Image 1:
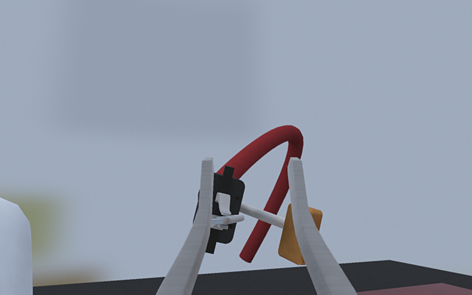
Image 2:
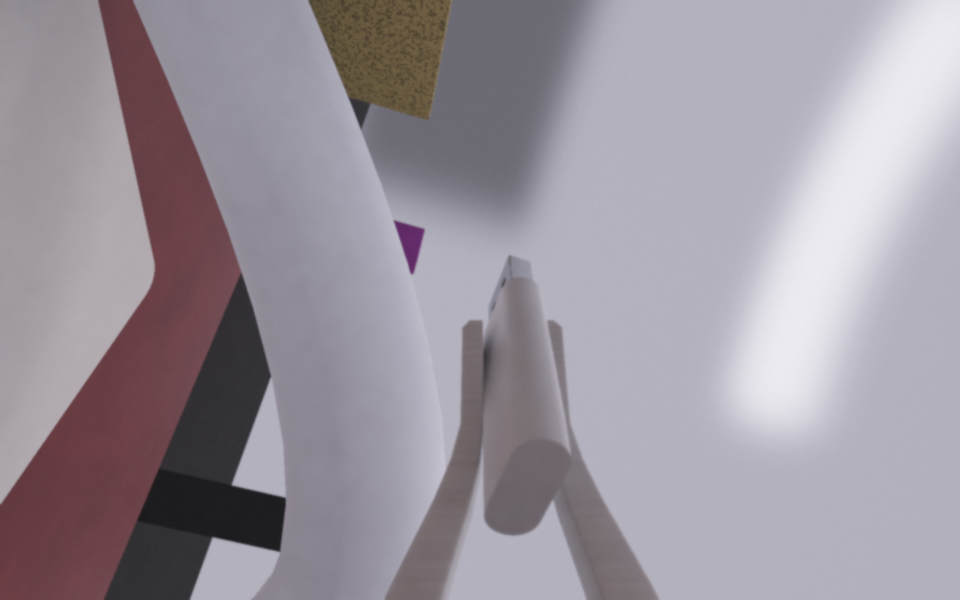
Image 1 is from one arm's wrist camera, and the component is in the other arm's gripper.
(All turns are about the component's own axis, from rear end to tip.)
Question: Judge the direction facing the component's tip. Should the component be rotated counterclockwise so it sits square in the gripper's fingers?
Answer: No
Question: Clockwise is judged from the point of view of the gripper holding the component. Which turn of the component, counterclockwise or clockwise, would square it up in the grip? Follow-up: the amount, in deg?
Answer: 19° counterclockwise
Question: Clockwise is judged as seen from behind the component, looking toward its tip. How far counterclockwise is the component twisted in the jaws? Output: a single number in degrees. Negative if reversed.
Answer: -19
